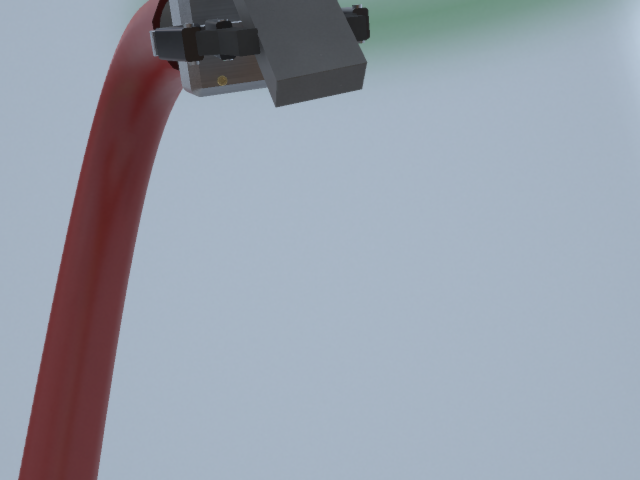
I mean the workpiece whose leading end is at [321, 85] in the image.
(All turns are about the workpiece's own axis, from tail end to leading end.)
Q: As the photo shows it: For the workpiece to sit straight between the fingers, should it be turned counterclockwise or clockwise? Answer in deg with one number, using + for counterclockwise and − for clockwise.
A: -6
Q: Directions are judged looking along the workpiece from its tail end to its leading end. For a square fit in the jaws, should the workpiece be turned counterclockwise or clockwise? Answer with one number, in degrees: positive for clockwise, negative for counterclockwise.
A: -6
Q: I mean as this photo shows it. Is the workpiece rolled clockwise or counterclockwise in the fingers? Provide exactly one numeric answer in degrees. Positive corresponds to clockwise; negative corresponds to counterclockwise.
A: -6
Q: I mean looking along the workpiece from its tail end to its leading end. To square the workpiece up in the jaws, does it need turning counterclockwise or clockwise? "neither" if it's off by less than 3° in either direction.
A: Counterclockwise
